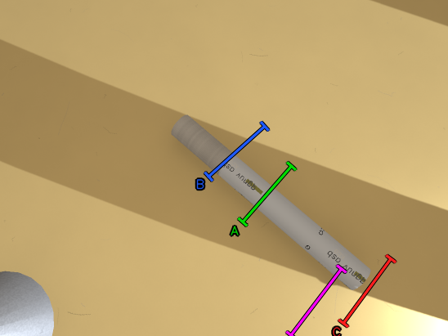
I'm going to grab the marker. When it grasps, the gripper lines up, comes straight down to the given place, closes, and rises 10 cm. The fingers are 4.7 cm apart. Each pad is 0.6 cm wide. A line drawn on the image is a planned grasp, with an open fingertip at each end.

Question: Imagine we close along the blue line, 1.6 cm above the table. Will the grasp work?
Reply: No.
